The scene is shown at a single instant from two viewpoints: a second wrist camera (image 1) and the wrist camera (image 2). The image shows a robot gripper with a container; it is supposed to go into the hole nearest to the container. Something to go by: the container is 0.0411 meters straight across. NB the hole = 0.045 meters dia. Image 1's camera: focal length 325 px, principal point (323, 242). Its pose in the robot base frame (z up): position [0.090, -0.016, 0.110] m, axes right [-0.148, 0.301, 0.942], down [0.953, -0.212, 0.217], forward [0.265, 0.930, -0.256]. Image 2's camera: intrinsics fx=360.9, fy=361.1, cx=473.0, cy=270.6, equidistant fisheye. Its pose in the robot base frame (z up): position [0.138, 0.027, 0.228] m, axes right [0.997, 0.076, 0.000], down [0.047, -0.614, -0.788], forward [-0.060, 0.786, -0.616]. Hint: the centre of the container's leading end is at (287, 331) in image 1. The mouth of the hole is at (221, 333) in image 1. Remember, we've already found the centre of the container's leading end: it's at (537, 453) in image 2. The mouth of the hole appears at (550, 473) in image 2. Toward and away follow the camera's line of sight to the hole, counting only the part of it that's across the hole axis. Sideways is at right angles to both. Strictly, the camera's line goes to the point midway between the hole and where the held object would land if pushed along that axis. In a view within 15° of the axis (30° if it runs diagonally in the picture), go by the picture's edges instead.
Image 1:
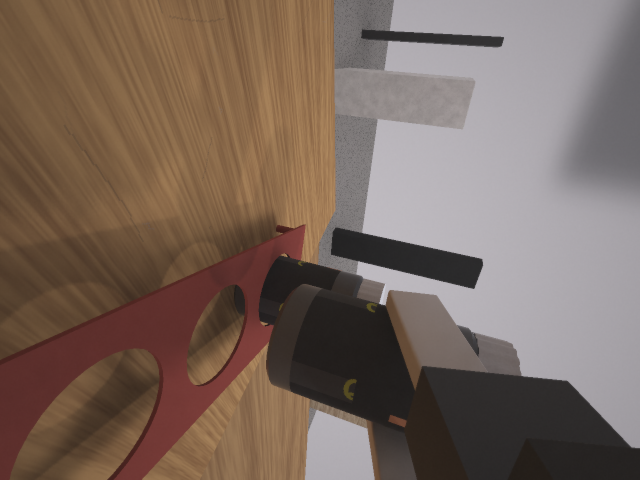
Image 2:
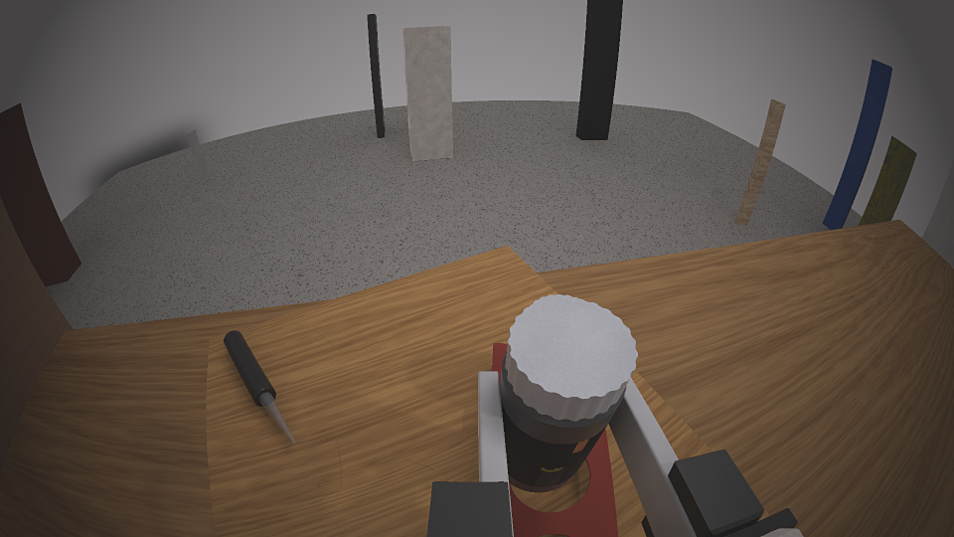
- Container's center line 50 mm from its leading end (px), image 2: (557, 397)
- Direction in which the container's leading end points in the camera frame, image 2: [0.00, 0.79, 0.62]
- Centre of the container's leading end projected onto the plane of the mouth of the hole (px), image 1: (222, 311)
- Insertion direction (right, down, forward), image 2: [0.00, 0.79, 0.62]
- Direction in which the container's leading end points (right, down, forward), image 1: [-0.94, -0.22, 0.26]
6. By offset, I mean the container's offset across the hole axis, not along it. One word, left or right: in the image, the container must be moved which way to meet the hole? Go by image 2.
right
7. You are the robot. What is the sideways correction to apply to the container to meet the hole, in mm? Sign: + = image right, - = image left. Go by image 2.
+10 mm
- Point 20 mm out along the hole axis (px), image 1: (261, 347)
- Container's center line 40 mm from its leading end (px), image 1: (384, 362)
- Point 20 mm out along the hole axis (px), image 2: (557, 460)
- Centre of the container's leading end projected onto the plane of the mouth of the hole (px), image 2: (528, 474)
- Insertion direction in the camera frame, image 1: [-0.94, -0.22, 0.26]
